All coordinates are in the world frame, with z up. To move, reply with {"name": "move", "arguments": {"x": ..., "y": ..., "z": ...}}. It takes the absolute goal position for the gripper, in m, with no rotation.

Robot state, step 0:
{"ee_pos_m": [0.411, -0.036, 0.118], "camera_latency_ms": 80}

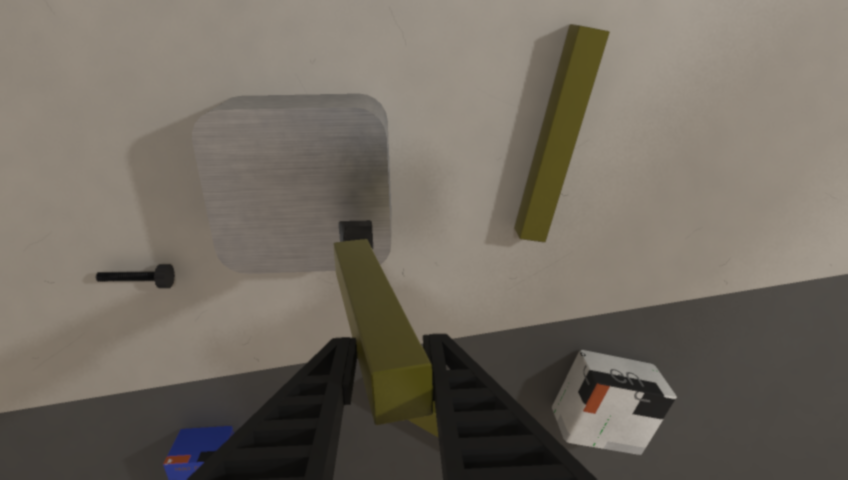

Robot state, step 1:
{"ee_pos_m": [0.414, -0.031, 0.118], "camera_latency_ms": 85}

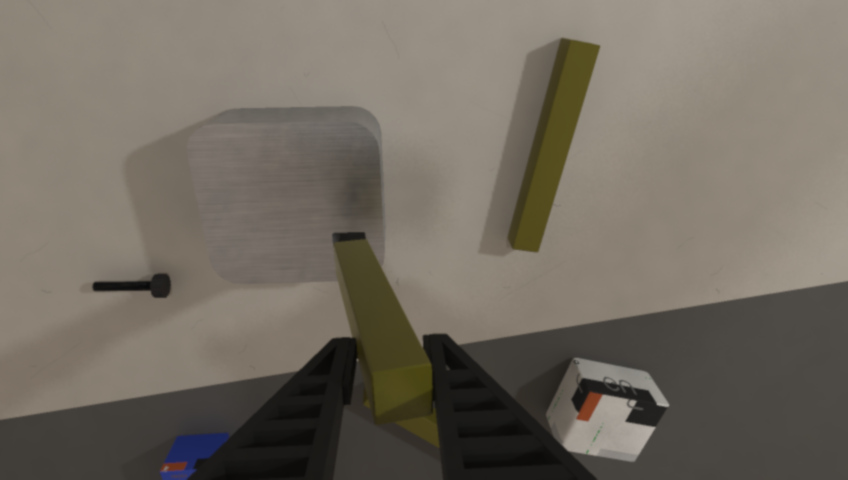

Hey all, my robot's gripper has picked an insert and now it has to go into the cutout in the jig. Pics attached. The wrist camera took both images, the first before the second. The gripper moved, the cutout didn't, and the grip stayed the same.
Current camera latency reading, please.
85 ms
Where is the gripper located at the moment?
[0.414, -0.031, 0.118]
